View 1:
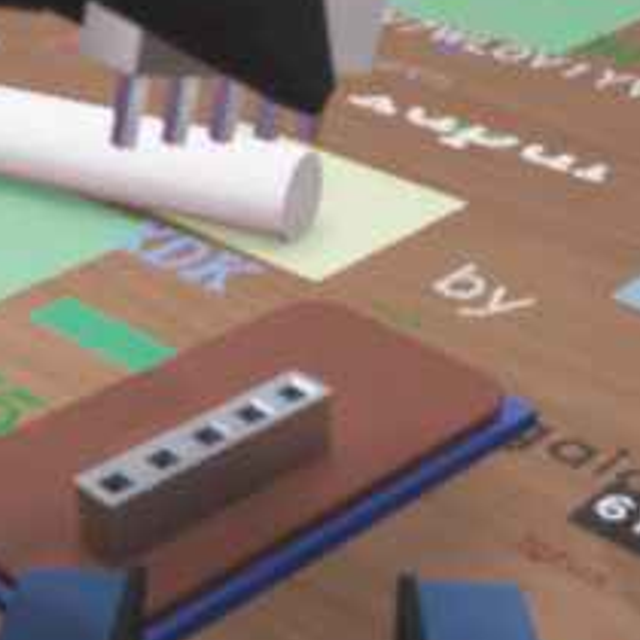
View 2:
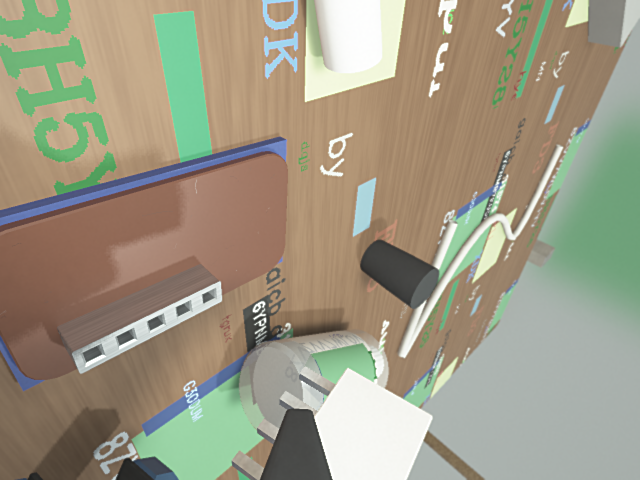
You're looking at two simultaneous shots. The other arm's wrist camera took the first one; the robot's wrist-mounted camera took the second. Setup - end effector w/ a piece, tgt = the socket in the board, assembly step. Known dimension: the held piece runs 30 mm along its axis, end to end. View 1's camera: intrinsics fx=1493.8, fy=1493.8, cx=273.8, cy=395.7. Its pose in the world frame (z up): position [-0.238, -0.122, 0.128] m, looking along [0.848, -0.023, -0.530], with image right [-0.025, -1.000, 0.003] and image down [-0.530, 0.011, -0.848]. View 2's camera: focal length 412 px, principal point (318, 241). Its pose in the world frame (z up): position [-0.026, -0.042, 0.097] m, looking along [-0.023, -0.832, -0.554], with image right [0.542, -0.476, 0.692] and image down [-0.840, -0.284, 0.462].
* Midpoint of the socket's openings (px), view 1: (208, 433)
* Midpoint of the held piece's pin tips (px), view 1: (219, 142)
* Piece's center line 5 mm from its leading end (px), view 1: (227, 102)
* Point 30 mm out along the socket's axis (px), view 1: (204, 231)
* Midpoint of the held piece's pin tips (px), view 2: (260, 425)
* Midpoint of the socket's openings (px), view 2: (156, 323)
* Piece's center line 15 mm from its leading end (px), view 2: (320, 466)
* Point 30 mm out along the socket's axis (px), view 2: (219, 399)
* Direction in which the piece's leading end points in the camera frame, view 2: [-0.85, -0.38, 0.37]
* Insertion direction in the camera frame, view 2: [-0.69, -0.46, 0.55]
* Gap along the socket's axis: 41 mm
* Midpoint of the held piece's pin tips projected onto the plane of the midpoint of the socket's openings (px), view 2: (167, 317)
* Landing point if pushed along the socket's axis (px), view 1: (224, 424)
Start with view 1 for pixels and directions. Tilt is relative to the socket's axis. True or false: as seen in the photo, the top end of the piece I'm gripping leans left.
False
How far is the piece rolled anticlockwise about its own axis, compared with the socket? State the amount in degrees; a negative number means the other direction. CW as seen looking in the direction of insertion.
+2
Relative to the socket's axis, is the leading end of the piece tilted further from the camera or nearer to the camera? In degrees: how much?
Nearer, 8 deg
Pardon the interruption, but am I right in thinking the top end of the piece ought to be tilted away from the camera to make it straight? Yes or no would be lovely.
No
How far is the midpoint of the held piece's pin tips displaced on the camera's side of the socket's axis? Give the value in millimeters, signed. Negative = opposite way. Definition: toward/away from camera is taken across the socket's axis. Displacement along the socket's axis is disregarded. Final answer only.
-2
